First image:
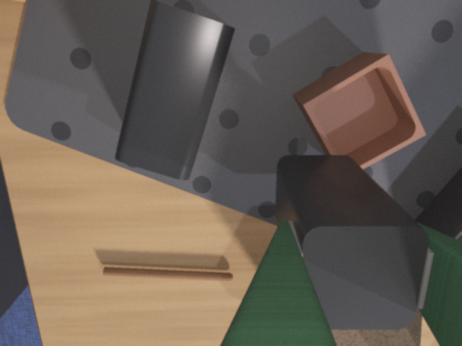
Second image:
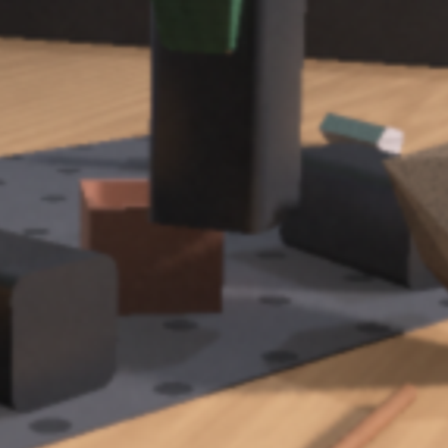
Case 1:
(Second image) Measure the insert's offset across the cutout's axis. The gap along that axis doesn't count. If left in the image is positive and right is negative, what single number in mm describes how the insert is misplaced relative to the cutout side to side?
-20.2 mm

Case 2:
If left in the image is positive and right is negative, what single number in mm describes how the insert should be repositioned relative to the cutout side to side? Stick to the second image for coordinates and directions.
+20.2 mm

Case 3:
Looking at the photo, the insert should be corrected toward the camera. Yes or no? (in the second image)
No
